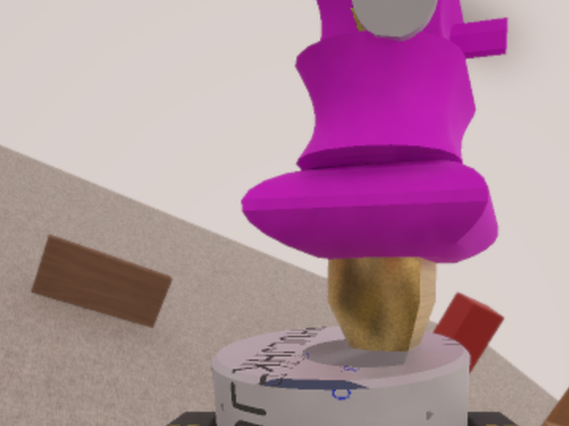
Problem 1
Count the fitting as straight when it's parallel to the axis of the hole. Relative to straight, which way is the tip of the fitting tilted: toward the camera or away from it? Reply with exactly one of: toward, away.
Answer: toward
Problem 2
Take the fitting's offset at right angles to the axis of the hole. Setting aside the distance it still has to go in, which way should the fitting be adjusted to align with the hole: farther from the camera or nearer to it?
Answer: Farther
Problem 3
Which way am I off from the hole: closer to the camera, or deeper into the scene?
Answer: Closer to the camera.
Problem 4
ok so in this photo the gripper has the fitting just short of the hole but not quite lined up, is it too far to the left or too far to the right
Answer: too far to the right
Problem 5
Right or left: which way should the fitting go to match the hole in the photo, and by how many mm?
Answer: Left, 5.5 mm
